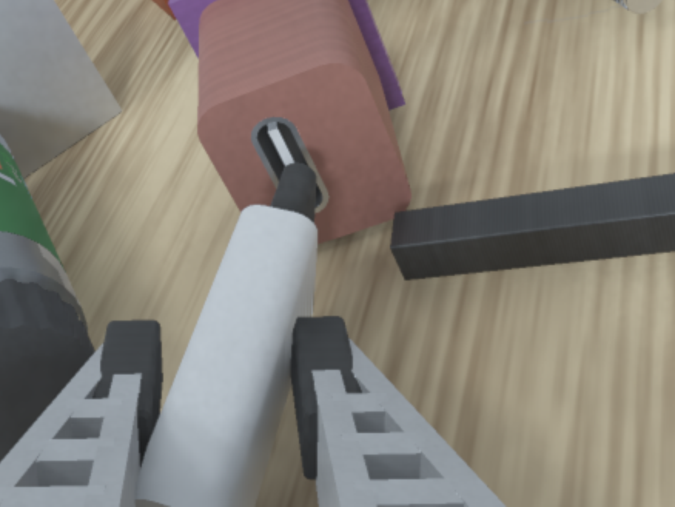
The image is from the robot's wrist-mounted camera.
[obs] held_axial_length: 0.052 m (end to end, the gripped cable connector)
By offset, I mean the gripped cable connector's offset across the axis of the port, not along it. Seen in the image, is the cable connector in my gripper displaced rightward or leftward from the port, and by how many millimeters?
Rightward, 0.7 mm
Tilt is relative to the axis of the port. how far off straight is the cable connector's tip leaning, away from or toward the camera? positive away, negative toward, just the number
-6.7°
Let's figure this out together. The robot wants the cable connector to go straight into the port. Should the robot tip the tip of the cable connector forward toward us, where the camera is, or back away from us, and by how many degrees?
Back away from us, 6.7 degrees.
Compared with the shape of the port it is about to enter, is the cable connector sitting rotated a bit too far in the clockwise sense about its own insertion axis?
Yes
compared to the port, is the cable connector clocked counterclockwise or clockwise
clockwise
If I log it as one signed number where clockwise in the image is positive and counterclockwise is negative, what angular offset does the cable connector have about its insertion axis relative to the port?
23.1°
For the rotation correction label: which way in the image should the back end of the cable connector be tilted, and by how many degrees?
Right, 19.7°
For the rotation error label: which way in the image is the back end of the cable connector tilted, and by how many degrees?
Left, 19.7°
